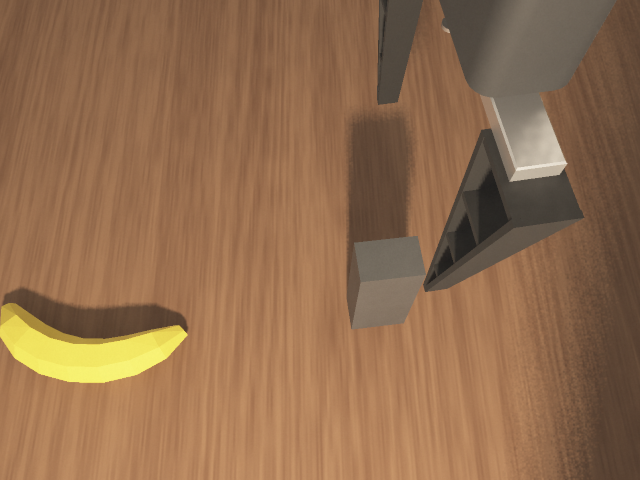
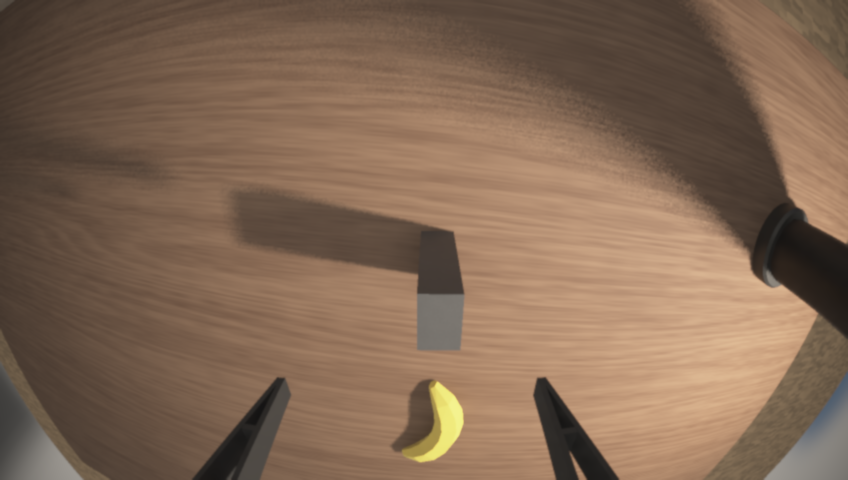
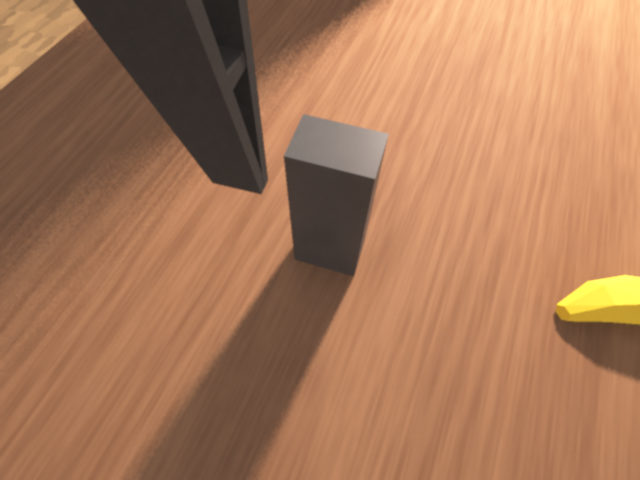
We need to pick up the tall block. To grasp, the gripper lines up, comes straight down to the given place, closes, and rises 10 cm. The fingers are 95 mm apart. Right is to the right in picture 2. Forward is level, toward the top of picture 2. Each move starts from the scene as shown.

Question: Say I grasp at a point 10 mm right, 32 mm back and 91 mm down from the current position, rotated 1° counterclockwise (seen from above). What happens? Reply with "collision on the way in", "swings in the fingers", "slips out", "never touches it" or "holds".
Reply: never touches it

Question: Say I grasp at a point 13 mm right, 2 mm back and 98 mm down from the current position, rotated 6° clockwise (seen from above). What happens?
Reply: It's held firmly, and lifts cleanly.

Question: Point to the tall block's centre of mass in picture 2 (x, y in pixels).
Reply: [438, 282]

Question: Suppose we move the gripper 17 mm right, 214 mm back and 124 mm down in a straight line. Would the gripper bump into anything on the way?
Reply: No.

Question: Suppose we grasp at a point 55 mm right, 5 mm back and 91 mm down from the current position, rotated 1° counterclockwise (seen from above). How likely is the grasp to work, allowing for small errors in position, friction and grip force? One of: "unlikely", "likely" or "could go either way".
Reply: unlikely

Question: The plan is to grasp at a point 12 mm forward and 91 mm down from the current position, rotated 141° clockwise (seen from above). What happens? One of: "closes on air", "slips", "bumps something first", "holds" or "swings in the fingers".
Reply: slips

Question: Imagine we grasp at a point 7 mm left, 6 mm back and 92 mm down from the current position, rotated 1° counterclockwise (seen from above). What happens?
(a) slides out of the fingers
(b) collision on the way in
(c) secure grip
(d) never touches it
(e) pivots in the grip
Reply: c

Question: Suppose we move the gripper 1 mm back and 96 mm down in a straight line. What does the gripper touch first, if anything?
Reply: Nothing

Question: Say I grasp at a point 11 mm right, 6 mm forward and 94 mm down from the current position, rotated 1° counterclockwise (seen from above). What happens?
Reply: It's held firmly, and lifts cleanly.

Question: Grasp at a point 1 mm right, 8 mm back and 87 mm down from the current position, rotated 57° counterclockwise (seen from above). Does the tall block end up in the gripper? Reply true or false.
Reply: false

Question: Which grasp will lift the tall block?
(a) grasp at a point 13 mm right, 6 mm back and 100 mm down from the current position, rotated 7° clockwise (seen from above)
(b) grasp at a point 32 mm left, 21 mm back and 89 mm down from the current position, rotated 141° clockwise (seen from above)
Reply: (a)

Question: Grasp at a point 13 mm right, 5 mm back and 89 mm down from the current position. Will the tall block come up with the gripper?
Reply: Yes.

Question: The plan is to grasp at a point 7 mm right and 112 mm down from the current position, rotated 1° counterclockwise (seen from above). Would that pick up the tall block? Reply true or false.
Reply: true
